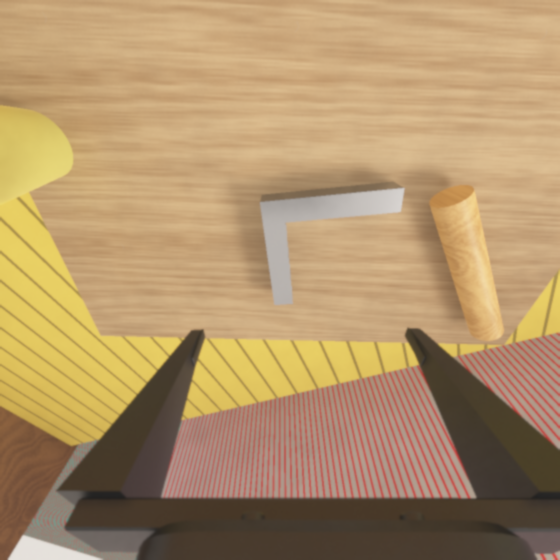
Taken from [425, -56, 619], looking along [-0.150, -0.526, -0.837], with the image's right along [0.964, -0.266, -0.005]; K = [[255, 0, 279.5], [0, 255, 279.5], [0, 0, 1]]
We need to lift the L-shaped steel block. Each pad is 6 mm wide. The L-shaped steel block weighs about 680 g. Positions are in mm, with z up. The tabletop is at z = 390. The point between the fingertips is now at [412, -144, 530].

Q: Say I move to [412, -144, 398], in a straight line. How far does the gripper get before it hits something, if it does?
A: All the way

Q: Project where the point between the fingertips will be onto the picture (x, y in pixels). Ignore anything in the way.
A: [293, 228]

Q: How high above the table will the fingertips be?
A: 8 mm
